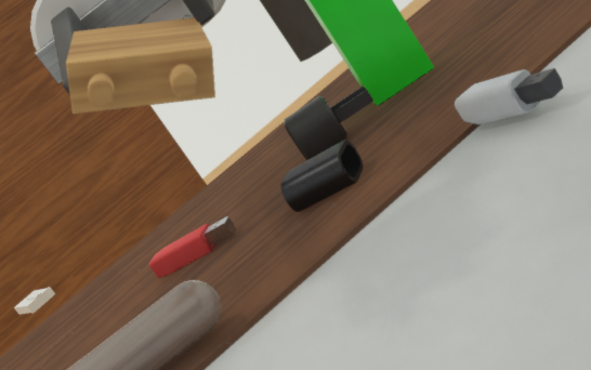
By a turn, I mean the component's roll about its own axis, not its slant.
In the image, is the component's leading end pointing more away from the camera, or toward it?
Toward
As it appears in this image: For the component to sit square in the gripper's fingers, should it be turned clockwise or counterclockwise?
Counterclockwise
